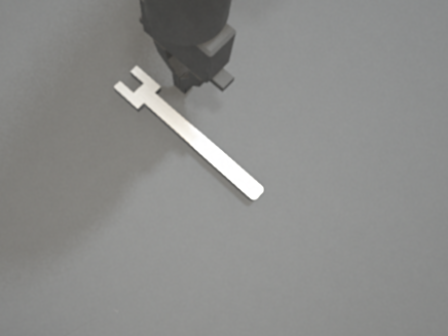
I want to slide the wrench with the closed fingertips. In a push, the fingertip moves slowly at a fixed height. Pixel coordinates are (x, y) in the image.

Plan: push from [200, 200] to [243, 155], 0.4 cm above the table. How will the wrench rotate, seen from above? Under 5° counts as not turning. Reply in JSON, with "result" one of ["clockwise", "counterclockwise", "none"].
{"result": "counterclockwise"}
